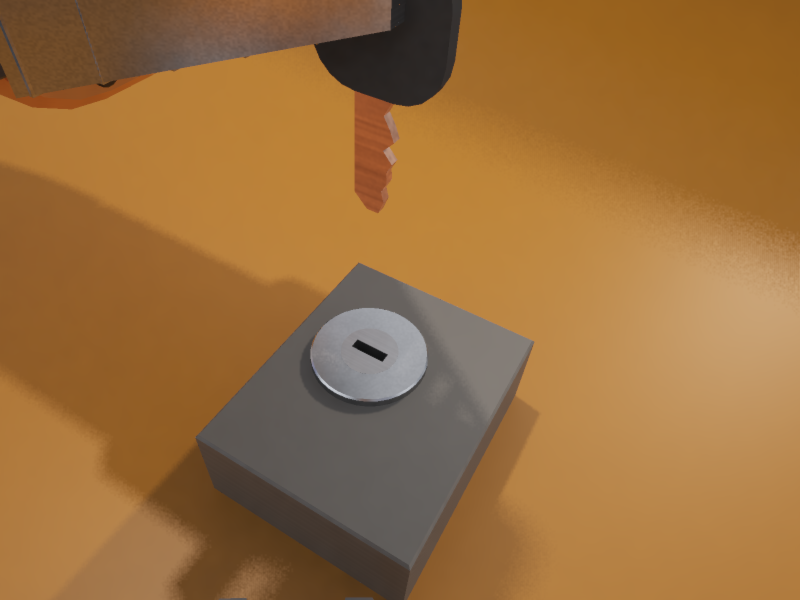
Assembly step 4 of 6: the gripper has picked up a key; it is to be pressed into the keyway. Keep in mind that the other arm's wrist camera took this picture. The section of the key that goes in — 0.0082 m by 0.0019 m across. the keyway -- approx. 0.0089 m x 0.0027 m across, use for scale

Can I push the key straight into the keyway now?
Yes. It's lined up and straight, so push it straight in.
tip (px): [375, 208]
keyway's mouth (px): [369, 350]
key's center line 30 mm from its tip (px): [380, 53]
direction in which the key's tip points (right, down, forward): [-0.05, 0.68, 0.73]
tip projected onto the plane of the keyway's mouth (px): [369, 350]
